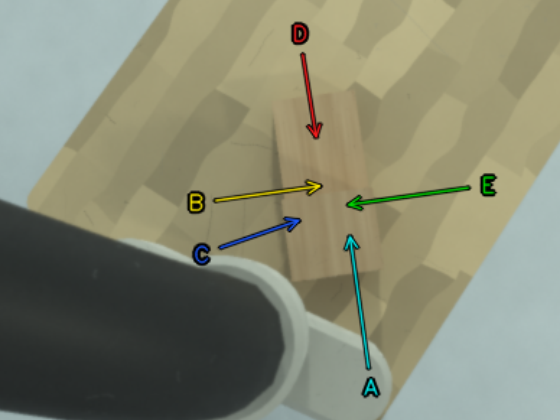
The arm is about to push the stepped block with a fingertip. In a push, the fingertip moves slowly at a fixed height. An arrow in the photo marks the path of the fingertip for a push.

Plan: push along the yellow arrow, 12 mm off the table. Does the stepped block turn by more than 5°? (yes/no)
yes
